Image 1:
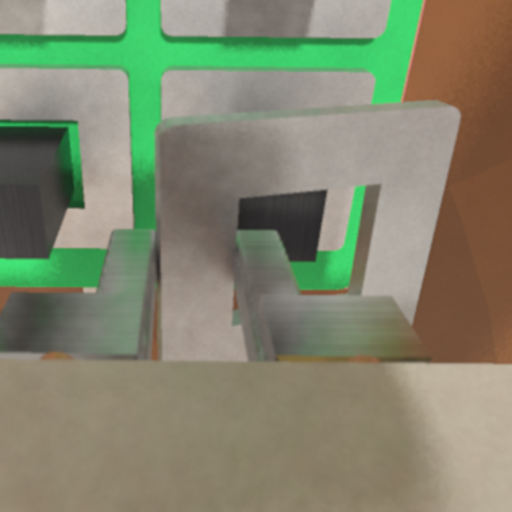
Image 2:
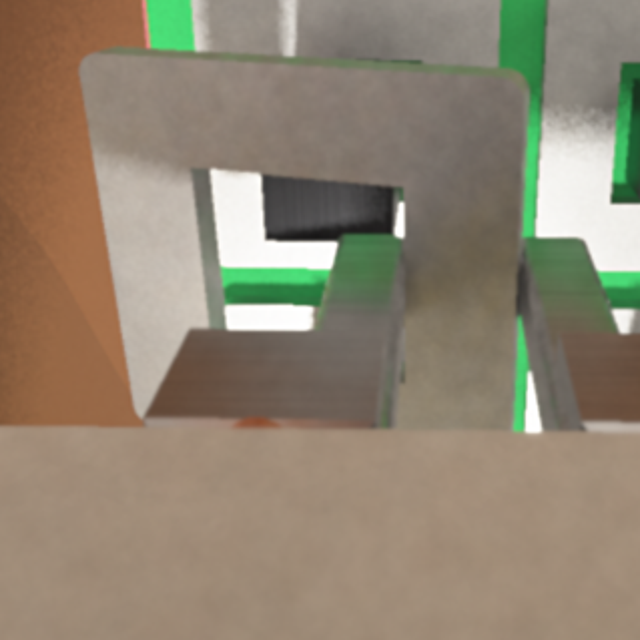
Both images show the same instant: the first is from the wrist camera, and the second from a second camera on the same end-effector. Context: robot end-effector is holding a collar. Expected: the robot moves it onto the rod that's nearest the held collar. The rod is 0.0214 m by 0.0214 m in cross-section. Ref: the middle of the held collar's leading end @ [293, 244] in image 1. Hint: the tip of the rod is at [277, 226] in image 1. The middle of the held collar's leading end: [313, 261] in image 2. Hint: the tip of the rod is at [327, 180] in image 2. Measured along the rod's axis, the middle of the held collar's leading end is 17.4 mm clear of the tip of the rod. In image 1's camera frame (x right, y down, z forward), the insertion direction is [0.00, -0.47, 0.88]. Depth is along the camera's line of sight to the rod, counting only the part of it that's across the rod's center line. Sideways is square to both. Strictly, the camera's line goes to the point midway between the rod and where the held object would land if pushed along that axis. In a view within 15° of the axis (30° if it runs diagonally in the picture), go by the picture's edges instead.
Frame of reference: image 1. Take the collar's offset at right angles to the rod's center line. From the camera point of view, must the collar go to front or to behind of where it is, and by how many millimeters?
To behind, 6 mm
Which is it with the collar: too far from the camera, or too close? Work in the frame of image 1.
Too close to the camera, 6 mm.
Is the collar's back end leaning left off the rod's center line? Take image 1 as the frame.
no
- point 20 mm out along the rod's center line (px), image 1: [293, 277]
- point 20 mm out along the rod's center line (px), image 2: [307, 225]
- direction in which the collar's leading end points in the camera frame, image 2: [0.23, -0.34, 0.91]
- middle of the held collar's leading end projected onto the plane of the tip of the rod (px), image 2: [330, 218]
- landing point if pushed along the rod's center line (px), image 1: [279, 203]
